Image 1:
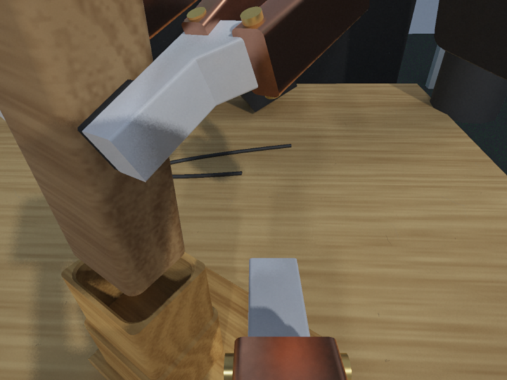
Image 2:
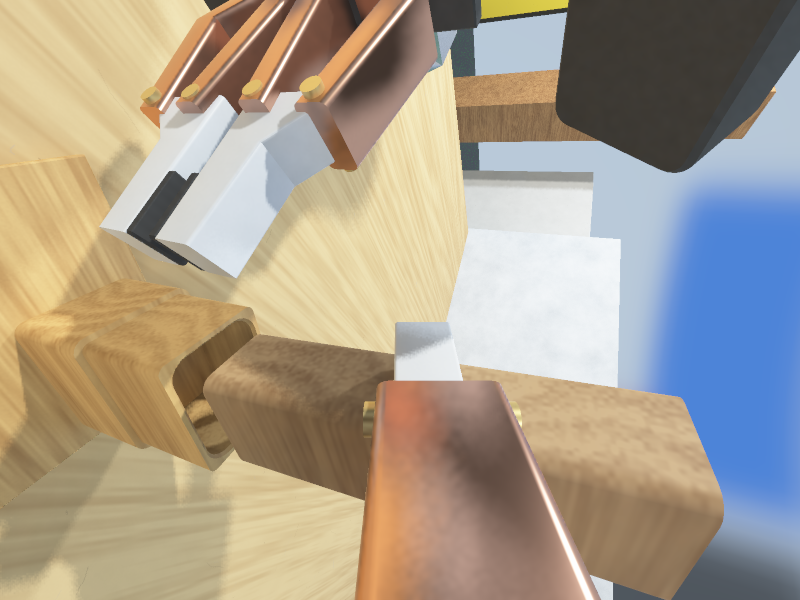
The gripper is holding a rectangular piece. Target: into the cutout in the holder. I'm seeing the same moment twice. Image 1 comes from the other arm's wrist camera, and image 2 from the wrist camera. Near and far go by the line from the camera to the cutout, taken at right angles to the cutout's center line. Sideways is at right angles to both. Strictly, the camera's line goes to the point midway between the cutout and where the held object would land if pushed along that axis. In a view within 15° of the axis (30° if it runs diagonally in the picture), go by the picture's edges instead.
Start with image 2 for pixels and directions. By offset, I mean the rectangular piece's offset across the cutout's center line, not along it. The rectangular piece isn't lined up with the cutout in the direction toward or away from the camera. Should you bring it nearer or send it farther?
Farther
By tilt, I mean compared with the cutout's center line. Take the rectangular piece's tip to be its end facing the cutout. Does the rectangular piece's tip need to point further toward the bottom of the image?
No
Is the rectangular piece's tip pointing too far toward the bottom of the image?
Yes
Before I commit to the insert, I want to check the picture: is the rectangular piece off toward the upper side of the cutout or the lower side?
It's off toward the lower side in the picture.
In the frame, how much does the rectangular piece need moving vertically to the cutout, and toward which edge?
0.8 mm, toward the top edge
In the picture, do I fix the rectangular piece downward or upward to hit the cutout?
Fix it upward in the picture.
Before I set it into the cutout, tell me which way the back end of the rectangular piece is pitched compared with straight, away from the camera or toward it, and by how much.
Toward the camera by 3°
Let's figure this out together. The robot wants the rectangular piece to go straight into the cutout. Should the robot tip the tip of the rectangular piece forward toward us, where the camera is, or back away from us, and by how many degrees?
Forward toward us, 3 degrees.
